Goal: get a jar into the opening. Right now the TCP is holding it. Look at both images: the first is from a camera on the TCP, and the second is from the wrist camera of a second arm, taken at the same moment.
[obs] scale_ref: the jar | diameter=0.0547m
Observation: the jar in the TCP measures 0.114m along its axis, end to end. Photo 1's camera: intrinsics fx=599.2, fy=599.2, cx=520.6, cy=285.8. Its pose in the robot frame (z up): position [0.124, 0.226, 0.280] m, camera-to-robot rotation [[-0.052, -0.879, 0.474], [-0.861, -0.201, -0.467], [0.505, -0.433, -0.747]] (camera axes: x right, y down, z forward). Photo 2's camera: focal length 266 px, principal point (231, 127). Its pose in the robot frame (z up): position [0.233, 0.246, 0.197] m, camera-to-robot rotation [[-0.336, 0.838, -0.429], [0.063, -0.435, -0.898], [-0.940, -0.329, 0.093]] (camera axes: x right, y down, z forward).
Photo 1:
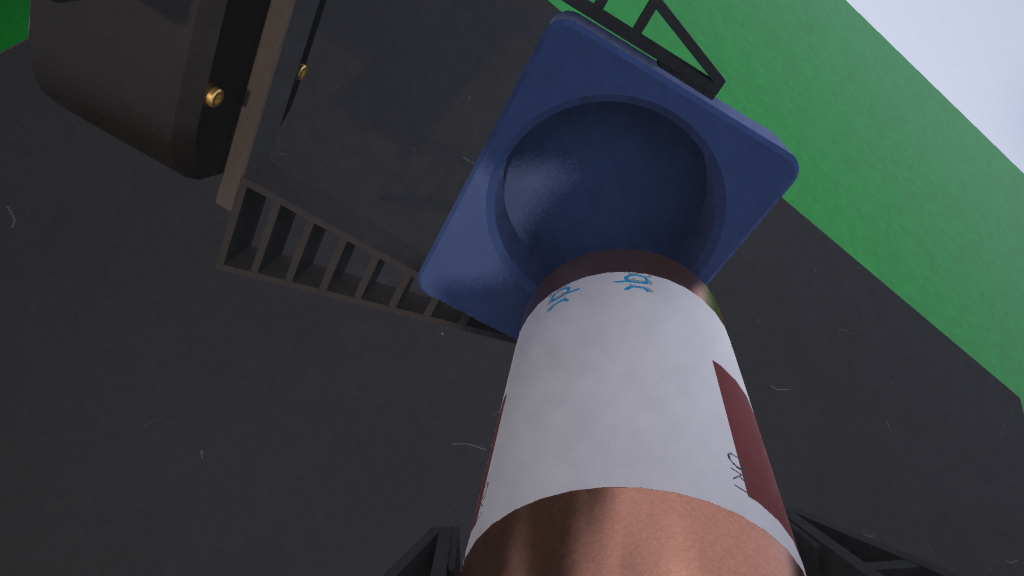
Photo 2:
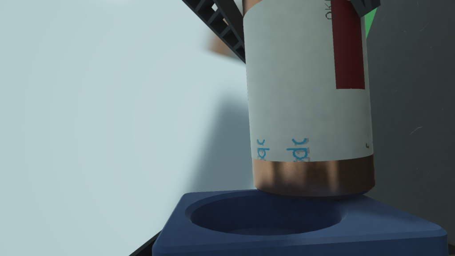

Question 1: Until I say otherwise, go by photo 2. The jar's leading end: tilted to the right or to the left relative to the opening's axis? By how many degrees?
1 deg right

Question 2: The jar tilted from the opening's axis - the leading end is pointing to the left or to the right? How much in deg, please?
1 deg right

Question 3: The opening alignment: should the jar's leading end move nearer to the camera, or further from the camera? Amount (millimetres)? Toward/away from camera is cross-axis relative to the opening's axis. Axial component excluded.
28.7 mm nearer

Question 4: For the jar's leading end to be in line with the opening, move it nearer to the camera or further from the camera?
nearer

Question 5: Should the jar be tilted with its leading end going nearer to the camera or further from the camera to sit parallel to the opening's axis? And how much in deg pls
2 deg nearer
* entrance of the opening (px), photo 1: (602, 216)
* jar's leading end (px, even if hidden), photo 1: (620, 335)
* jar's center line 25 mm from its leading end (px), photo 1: (621, 391)
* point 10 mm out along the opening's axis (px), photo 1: (602, 232)
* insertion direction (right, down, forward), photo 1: [0.12, -0.50, 0.86]
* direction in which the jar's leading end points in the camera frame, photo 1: [0.13, -0.47, 0.87]
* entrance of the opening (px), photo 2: (263, 206)
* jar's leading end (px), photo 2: (310, 185)
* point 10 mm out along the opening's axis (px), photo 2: (262, 180)
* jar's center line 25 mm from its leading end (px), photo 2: (307, 133)
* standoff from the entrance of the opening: 2.4 mm
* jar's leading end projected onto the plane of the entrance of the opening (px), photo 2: (311, 190)
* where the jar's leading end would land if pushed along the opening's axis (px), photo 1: (619, 330)

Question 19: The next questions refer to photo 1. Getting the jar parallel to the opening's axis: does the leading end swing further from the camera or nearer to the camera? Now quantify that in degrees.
2 deg nearer

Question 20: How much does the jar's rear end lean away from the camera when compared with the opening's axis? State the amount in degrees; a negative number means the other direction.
-2

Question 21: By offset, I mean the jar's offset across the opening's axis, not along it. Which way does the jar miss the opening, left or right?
right

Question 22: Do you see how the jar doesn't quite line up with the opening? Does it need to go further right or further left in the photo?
It needs to go further left.
